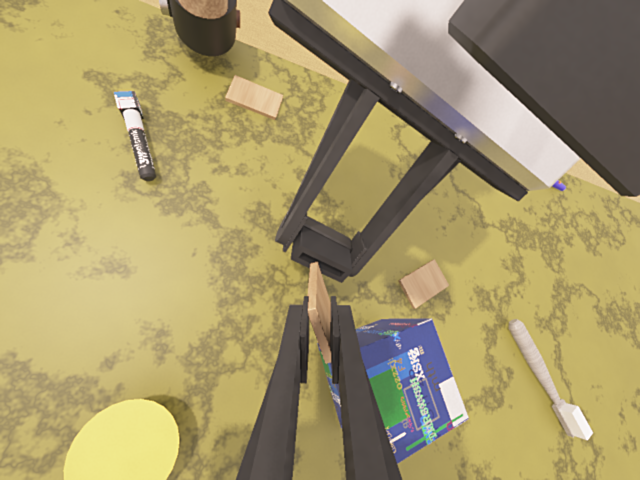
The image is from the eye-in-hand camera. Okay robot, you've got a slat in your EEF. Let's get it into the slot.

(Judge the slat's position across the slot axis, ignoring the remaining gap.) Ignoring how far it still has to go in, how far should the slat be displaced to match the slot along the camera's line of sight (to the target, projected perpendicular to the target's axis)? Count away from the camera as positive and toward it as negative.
-8 mm

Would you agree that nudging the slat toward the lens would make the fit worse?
No

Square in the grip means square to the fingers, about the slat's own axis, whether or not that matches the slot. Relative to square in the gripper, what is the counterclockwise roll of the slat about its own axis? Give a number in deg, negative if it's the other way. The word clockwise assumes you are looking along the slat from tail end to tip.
17

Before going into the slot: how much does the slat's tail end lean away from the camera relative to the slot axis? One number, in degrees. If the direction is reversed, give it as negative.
-17

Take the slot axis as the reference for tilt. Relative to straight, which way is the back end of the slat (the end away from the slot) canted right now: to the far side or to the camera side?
Camera side

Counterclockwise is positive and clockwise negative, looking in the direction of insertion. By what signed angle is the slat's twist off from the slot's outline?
-42°

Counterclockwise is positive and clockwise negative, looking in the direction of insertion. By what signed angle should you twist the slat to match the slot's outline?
+42°

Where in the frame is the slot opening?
[322, 265]

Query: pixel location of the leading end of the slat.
[320, 284]

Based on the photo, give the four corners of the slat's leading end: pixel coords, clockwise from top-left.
[310, 263], [317, 261], [330, 303], [324, 305]

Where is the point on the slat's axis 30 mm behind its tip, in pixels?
[320, 320]

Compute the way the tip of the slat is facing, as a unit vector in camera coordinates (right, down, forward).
[0.00, -0.32, 0.95]

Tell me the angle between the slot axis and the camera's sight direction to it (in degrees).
41°

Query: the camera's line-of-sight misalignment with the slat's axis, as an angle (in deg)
28°

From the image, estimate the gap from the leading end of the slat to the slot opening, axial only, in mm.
5 mm

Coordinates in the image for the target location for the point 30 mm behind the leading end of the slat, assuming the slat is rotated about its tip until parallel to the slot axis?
[321, 337]

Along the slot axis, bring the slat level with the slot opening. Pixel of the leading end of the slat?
[320, 277]
